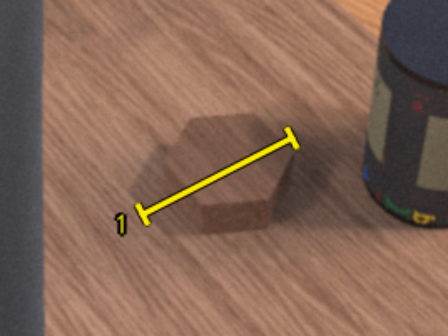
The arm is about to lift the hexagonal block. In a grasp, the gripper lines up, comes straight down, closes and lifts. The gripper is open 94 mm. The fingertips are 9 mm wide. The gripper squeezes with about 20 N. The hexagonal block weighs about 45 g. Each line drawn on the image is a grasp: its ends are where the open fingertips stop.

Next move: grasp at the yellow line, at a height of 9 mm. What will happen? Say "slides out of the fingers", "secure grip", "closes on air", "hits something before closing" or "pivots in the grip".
secure grip
